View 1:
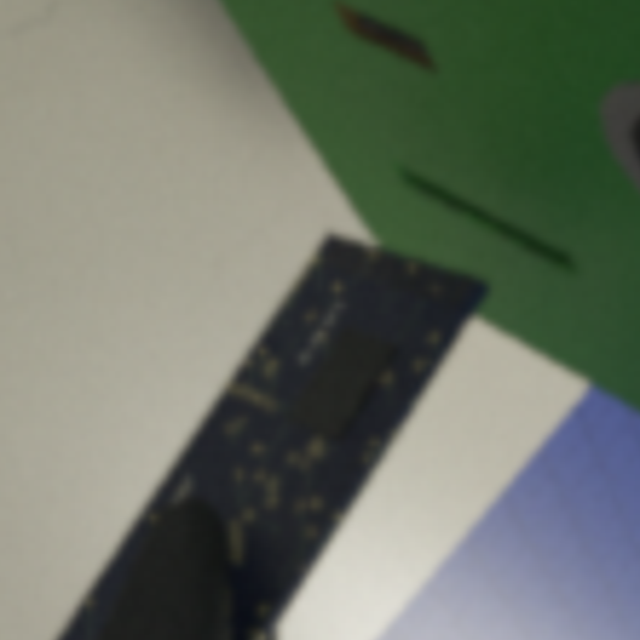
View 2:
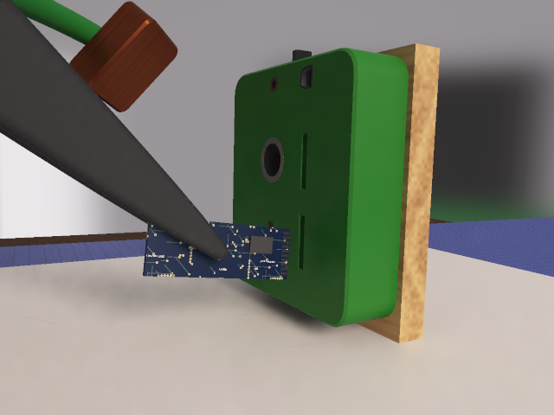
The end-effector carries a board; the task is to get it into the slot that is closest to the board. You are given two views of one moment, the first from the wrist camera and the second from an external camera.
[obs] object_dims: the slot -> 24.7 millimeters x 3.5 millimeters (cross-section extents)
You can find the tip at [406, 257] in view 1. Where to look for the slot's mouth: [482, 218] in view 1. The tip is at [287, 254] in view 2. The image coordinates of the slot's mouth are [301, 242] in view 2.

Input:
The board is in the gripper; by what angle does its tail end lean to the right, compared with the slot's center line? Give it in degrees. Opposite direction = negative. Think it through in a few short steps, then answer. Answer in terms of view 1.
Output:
Tip at [406, 257]
30 mm back along its center line: [250, 497]
If it were straight, that would be at [215, 472]
The difference has a component of 42.7 px to the right
At about 10.09 px/mm, that's 42.7 / 10.09 = 4.2 mm
Its tail end leans asin(4.2 / 30) = 8° that way, so its tip points to the left
So: 8
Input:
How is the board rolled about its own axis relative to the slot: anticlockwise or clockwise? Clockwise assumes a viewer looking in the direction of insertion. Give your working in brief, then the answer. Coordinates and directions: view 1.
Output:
Across its tip, its midline runs from [332, 234] to [488, 283]
Matched to the slot, that would run from [326, 227] to [494, 290]
So it's rolled about 7° anticlockwise
So: Anticlockwise
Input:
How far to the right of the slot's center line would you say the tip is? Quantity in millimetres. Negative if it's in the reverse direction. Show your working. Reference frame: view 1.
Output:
Tip at [406, 257], slot at [482, 218]
Gap along the axis ≈ 7.6 mm
Pushed straight in, it lands at [452, 205]
Its miss has a component of 30.5 px to the left
Scale that way ≈ 9.54 px/mm
Offset = 30.5 / 9.54 = 3.2 mm
So: -3.2
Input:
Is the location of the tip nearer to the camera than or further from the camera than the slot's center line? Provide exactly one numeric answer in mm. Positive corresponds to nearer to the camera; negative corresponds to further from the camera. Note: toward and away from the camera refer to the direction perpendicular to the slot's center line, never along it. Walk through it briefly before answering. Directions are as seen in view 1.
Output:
View 1: tip at [406, 257], slot at [482, 218]
View 2: tip at [287, 254], slot at [301, 242]
Let g be the gap along the axis, d the offset away from view 1's camera, and s the offset to the right in view 1
s ≈ -3.2 mm
In view 1 it looks 8.3 mm out along the axis: 0.96 g + 0.29 d = 8.3
In view 2 it looks 4.9 mm across the axis (down is positive): 0.77 d - 0.63 s = 4.9
Solving: g = 7.5 mm, d = 3.7 mm
So: -3.7
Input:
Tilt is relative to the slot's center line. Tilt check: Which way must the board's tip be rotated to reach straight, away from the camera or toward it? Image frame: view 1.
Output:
The tip must be rotated 3° toward the camera.
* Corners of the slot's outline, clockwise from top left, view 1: [395, 165], [567, 256], [576, 275], [406, 184]
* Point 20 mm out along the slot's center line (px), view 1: [356, 361]
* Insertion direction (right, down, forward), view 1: [0.61, -0.69, 0.40]
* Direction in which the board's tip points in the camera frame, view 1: [0.48, -0.76, 0.45]
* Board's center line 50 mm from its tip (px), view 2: [185, 248]
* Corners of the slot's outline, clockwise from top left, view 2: [299, 215], [304, 216], [302, 269], [298, 267]
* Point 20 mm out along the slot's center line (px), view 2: [263, 245]
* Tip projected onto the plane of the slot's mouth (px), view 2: [301, 252]
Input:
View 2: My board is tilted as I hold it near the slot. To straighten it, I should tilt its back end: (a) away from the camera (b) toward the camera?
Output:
a
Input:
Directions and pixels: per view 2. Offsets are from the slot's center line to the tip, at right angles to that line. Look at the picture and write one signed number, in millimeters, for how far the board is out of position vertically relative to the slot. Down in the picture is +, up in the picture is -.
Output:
+4.9 mm
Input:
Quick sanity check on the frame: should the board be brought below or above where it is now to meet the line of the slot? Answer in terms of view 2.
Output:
Above
